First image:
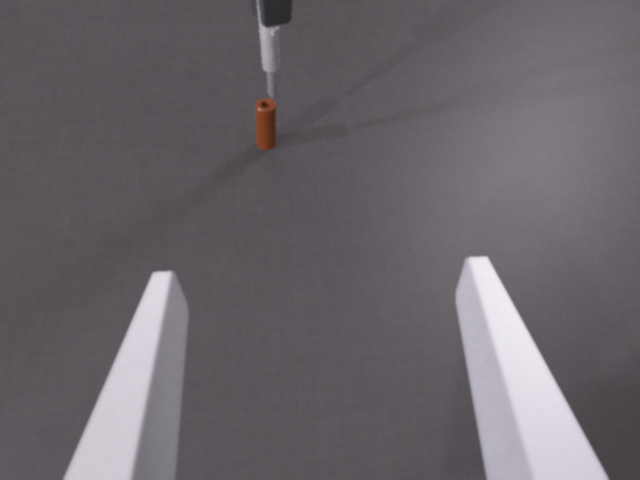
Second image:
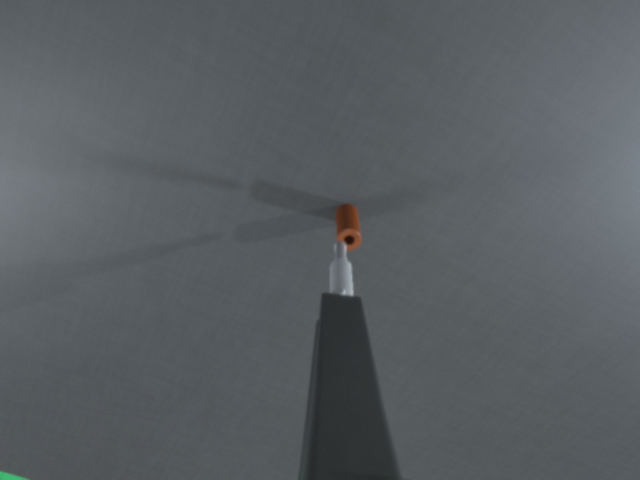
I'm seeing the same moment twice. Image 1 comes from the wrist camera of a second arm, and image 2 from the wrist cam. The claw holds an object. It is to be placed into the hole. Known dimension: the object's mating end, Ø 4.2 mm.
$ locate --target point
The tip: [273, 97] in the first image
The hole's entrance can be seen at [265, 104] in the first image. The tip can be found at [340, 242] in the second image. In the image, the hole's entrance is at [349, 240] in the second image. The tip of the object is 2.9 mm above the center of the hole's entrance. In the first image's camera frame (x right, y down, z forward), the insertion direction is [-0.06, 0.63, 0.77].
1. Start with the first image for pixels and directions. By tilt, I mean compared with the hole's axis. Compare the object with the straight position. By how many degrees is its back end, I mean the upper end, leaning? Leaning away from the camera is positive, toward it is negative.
+5.8°

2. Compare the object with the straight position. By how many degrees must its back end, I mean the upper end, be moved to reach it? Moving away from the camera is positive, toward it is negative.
-5.8°

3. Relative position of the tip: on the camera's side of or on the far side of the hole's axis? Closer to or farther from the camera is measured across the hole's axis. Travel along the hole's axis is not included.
far side

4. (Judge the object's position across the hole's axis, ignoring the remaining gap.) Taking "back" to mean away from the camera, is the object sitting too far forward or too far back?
too far back

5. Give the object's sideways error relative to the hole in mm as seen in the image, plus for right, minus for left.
+3.6 mm

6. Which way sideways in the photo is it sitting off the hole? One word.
right

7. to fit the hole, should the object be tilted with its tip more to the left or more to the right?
left
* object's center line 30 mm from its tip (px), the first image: [269, 36]
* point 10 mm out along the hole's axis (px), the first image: [265, 86]
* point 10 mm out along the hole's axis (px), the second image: [350, 253]
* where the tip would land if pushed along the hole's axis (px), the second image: [339, 238]
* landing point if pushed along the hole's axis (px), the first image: [273, 102]

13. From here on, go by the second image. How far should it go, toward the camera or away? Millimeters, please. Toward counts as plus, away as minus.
-1.1 mm

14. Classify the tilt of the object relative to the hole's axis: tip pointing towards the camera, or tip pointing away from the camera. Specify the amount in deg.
towards, 6.4 degrees
